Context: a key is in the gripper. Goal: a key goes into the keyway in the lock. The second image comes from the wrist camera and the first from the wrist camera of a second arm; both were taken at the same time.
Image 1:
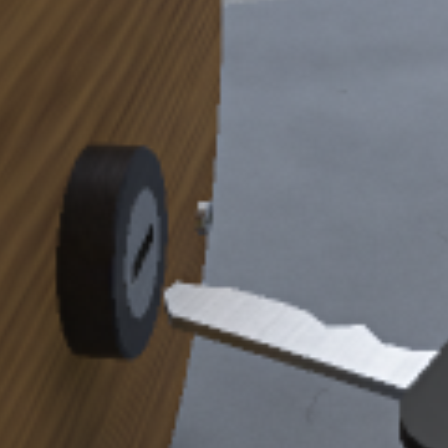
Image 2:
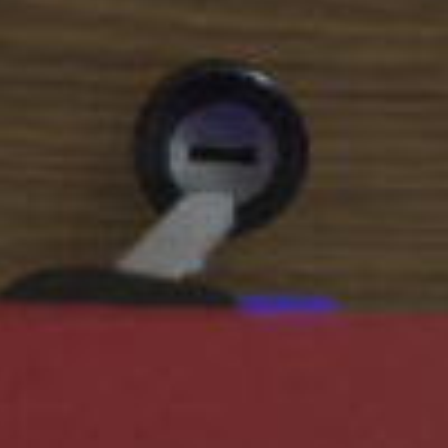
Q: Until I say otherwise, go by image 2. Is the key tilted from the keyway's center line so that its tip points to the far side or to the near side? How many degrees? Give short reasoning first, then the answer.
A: Tip at (222, 199)
30 mm back along its center line: (155, 277)
If it were straight, that would be at (247, 285)
The difference has a component of 28.0 px to the near side
At about 8.1 px/mm, that's 28.0 / 8.1 = 3.5 mm
Its tail end leans asin(3.5 / 30) = 7° that way, so its tip points to the far side
Answer: far side, 7°
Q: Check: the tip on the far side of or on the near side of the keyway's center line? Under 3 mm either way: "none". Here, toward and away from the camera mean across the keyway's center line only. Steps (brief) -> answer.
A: Image 2: tip at (222, 199), keyway at (222, 155)
Image 1: tip at (170, 294), keyway at (142, 253)
Let g be the gap along the axis, d the offset away from image 2's camera, and s the offset to the right in image 2
s ≈ -1.8 mm
In image 2 it looks 5.8 mm out along the axis: 0.3 g + 0.95 d + 0.02 s = 5.8
In image 1 it looks 3.5 mm out along the axis: 0.97 g + 0.19 d + 0.15 s = 3.5
Solving: g = 2.9 mm, d = 5.2 mm
Answer: far side
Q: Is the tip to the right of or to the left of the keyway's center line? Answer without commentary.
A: left
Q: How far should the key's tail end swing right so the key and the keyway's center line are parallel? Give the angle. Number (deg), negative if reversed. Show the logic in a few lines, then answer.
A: Tip at (222, 199)
30 mm back along its center line: (155, 277)
If it were straight, that would be at (247, 285)
The difference has a component of 85.5 px left
At about 8.82 px/mm, that's 85.5 / 8.82 = 9.7 mm
Its tail end leans asin(9.7 / 30) = 19° that way, so its tip points right
Answer: +19
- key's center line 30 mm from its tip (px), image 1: (403, 367)
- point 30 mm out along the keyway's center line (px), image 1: (406, 272)
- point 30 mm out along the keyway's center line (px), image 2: (247, 231)
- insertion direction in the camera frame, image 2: [-0.02, -0.34, 0.94]
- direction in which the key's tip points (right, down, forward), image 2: [0.33, -0.31, 0.89]
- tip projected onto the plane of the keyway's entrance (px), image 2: (221, 193)
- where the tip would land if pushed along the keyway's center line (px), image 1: (146, 292)
